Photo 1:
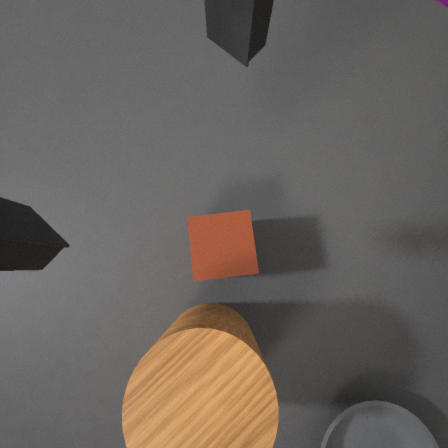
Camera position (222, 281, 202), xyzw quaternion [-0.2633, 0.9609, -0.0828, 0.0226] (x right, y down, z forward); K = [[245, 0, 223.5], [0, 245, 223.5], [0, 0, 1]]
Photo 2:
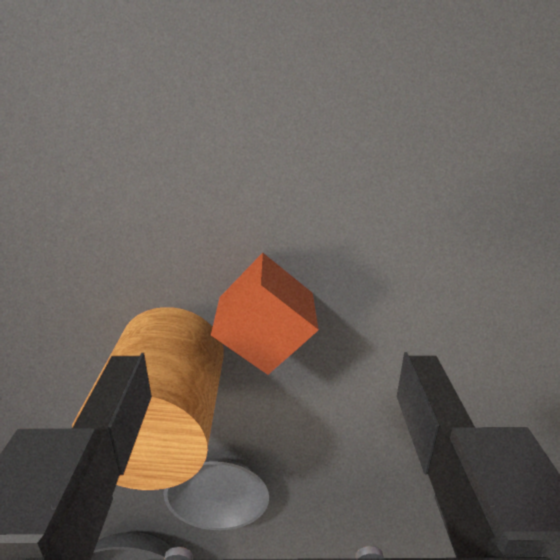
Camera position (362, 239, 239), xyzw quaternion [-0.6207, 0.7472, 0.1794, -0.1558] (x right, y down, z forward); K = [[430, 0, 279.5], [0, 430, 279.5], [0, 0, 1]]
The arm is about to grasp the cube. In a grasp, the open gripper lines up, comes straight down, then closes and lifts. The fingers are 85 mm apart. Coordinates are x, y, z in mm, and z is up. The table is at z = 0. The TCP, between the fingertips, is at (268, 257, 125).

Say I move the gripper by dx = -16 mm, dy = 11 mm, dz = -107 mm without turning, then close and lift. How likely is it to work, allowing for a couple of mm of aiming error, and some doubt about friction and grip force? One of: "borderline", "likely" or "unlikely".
unlikely

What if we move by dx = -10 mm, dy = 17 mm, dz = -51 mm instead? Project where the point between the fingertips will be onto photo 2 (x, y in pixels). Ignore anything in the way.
(243, 323)

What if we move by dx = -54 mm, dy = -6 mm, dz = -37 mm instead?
(309, 410)
